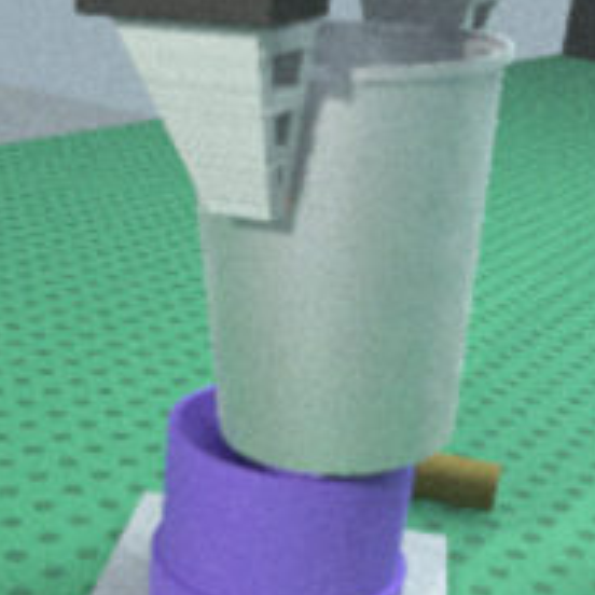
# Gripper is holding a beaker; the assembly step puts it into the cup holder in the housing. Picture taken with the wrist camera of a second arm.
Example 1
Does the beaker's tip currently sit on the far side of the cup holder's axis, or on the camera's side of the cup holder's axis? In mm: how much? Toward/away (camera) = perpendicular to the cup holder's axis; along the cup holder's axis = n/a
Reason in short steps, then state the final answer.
Lower end at (336, 422), cup holder at (293, 426)
Gap along the axis ≈ 6.9 mm
Pushed straight in, it lands at (332, 452)
Its miss has a component of 21.6 px towards the camera
Scale that way ≈ 1.92 px/mm
Offset = 21.6 / 1.92 = 11.3 mm
Answer: Camera's side, 11.3 mm
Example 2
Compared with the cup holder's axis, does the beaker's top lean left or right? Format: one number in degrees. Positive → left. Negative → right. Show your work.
Lower end at (336, 422)
50 mm back along its center line: (340, 175)
If it were straight, that would be at (369, 176)
The difference has a component of 28.2 px left
At about 5.39 px/mm, that's 28.2 / 5.39 = 5.2 mm
Its top leans asin(5.2 / 50) = 6° that way, so its lower end points right
Answer: 6
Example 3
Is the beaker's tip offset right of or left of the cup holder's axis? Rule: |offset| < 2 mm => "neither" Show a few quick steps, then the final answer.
Lower end at (336, 422), cup holder at (293, 426)
Gap along the axis ≈ 6.9 mm
Pushed straight in, it lands at (332, 452)
Its miss has a component of 41.8 px right
Scale that way ≈ 4.75 px/mm
Offset = 41.8 / 4.75 = 8.8 mm
Answer: Right
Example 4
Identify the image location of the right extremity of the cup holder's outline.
(409, 440)
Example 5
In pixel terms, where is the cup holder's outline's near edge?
(285, 475)
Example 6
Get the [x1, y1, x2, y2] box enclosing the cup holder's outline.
[177, 382, 408, 478]
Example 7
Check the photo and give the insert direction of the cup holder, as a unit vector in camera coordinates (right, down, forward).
[-0.11, 0.89, 0.44]
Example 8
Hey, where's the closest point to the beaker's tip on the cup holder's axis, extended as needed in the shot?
(297, 396)
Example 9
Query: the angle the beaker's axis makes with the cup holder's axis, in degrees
6°
